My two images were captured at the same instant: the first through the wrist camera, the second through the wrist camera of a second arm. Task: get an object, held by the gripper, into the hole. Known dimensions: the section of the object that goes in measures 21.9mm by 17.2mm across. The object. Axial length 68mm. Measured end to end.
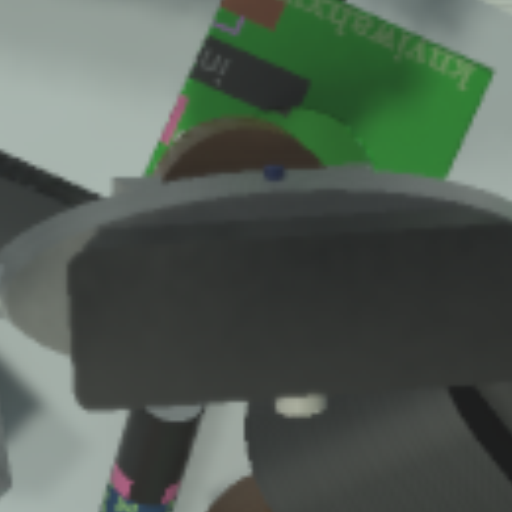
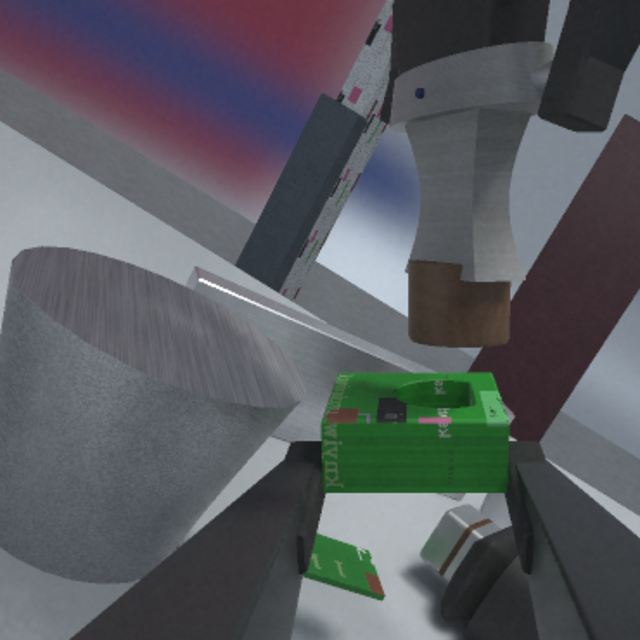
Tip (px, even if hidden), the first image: (235, 203)
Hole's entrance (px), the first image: (293, 193)
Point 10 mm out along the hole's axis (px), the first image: (297, 201)
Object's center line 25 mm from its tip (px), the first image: (255, 235)
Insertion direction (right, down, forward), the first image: [-0.04, -0.06, 1.00]
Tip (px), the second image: (460, 339)
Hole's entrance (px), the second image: (443, 392)
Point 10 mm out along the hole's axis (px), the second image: (444, 349)
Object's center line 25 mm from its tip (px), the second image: (462, 217)
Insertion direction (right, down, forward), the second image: [0.00, 0.96, 0.30]
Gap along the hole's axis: 13.8 mm
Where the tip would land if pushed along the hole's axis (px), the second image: (459, 402)
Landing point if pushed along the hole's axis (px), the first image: (233, 192)
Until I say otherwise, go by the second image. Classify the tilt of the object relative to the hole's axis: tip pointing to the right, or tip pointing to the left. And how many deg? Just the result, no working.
0°
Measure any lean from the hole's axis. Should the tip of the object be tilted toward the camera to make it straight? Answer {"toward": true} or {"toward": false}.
{"toward": false}
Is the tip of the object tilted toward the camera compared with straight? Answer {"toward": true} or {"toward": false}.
{"toward": true}
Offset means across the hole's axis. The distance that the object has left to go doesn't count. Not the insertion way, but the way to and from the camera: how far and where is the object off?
7.1 mm too close to the camera
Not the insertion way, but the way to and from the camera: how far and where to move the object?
7.1 mm farther from the camera
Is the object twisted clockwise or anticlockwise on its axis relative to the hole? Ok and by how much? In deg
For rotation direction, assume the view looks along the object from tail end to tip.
27° anticlockwise
